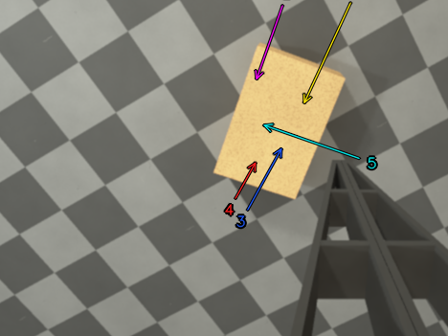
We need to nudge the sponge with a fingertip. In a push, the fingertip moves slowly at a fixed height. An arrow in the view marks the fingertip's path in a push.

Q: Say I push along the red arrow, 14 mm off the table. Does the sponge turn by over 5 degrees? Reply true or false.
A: false
